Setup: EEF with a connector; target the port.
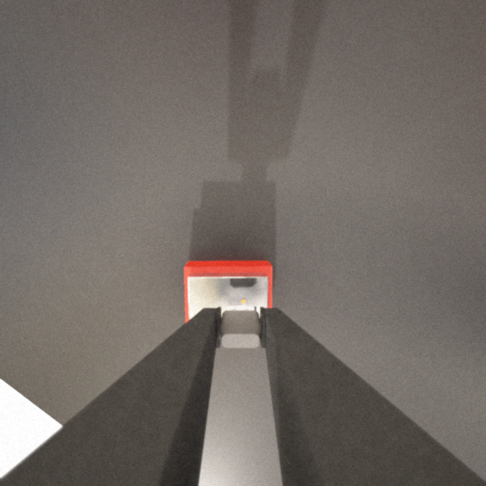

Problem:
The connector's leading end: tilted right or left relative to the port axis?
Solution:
Right

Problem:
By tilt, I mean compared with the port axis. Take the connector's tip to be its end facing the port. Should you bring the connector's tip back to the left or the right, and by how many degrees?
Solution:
The left, 2.1°

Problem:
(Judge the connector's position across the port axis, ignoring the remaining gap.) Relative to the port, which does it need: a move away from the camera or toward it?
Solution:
away

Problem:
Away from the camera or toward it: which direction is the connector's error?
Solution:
Toward the camera.

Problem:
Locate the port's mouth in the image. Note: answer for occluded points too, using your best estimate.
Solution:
[243, 310]

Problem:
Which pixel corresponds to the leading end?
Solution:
[240, 310]

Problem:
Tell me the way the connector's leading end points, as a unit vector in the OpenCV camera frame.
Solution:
[0.00, -0.17, 0.99]

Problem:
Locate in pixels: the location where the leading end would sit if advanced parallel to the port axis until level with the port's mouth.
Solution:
[240, 306]
